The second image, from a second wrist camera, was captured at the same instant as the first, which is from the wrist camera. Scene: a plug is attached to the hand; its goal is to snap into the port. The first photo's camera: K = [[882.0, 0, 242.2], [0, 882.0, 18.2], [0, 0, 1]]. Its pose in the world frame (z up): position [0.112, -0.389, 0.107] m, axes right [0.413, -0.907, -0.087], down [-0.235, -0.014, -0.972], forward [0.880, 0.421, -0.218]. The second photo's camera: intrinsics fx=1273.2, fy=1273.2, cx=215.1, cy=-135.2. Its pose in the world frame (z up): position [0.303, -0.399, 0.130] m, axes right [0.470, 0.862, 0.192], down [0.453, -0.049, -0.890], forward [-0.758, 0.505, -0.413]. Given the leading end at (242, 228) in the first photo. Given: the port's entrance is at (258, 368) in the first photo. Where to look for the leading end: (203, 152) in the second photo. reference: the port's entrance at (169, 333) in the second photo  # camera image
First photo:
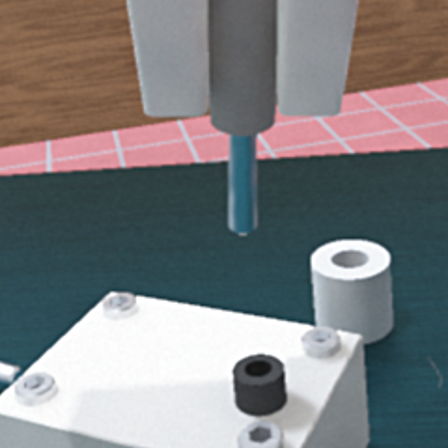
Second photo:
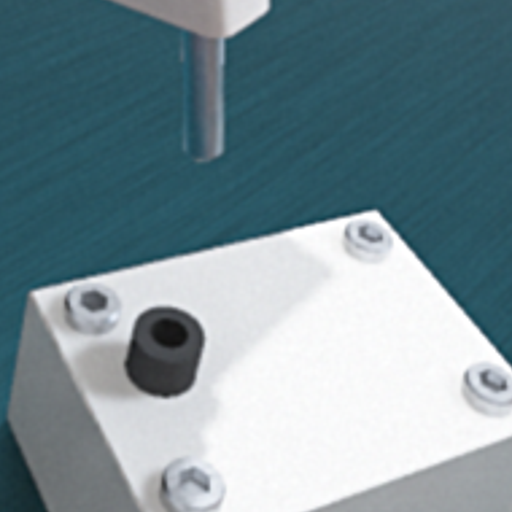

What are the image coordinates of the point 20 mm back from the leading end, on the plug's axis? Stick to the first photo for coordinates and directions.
(242, 106)

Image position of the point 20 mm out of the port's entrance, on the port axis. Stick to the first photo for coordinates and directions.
(246, 248)

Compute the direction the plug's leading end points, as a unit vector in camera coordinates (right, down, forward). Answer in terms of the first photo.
[0.00, 0.92, 0.39]

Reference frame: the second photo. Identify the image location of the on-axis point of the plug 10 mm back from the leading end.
(202, 68)

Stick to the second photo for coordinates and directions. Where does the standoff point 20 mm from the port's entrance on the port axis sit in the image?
(203, 189)

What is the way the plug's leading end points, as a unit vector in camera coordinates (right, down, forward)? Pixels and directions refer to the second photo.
[0.00, 0.92, 0.39]

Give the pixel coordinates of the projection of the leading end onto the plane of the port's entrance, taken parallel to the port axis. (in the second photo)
(162, 325)

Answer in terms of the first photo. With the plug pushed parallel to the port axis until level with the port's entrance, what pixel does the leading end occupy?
(256, 373)

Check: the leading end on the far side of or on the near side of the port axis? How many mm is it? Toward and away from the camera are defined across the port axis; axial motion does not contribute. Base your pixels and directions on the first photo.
1.2 mm to the near side

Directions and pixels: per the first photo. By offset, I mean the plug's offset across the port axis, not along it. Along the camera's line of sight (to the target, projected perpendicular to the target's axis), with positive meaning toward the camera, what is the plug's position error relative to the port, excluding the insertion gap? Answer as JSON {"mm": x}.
{"mm": 1.2}

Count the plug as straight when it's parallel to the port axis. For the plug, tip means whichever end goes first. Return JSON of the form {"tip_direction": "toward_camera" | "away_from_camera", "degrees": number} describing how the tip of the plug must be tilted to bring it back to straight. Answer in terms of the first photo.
{"tip_direction": "toward_camera", "degrees": 10}

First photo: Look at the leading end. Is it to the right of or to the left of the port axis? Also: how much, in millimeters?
0.3 mm left

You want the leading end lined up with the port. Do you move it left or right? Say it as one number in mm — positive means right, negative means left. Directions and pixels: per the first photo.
0.3

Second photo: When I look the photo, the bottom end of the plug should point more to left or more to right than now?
left

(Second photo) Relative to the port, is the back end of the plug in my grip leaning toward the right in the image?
No
